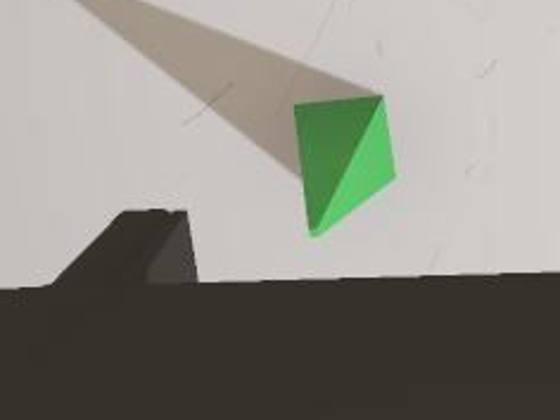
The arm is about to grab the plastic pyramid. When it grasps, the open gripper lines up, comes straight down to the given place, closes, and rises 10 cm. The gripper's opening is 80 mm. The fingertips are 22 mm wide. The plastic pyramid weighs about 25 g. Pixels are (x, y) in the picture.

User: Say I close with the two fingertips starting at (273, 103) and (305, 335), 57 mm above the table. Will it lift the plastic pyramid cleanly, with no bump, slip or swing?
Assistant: Yes
